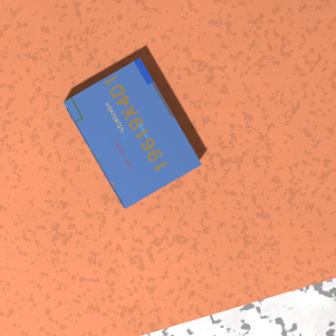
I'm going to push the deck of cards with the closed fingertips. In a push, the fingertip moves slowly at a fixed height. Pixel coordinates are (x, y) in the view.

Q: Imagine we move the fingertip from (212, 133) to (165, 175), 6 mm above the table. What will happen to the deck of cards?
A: It slides, and turns clockwise by about 30° (seen from above).
